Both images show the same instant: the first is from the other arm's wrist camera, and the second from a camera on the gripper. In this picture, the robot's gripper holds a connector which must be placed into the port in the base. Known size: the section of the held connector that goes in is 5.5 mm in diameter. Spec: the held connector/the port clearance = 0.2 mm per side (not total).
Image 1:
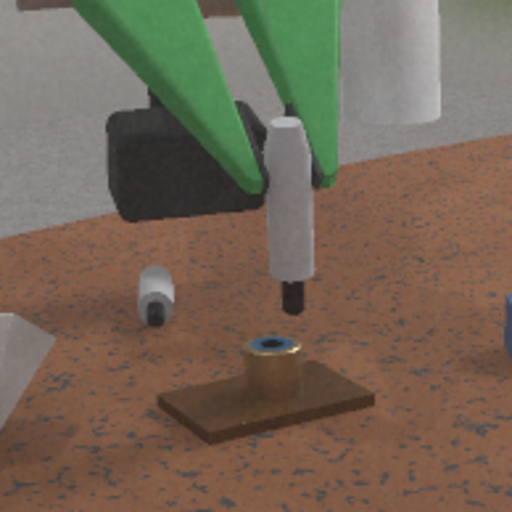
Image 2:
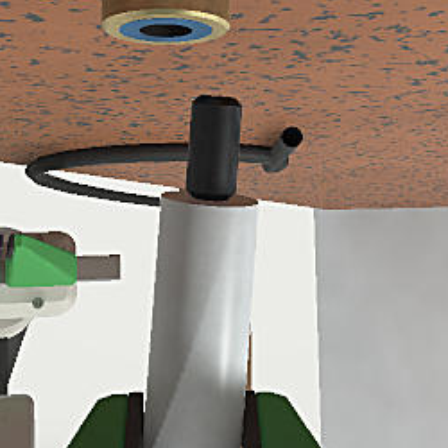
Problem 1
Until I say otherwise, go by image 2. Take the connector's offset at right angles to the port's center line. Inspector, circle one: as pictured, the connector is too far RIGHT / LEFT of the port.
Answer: Right

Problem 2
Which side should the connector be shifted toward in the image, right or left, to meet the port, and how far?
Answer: Left, 5.7 mm

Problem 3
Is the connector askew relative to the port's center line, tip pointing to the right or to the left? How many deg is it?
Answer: 4.2° right

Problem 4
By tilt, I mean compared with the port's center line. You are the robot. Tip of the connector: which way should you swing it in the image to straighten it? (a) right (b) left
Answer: b

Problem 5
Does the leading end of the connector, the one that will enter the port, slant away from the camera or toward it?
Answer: toward

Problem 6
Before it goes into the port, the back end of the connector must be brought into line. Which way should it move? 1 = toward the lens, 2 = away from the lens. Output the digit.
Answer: 1
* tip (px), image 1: x=293, y=311
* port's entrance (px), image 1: x=272, y=343
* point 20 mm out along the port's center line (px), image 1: x=269, y=263
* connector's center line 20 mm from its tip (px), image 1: x=290, y=236
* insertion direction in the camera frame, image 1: [0.04, 0.92, 0.39]
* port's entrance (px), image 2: x=165, y=30
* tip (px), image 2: x=217, y=96
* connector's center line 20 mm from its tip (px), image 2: x=203, y=281
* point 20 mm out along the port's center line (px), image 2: x=164, y=215
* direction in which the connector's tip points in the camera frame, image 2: [0.07, -1.00, 0.03]
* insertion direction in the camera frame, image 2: [0.00, -0.97, 0.24]
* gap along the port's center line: 7.4 mm
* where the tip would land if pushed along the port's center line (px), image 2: x=217, y=30
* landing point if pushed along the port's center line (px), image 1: x=294, y=341

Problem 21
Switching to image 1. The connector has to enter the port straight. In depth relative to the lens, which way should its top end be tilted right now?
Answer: Away from the lens

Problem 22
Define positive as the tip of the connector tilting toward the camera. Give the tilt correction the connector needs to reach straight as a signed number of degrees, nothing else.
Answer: 12.9
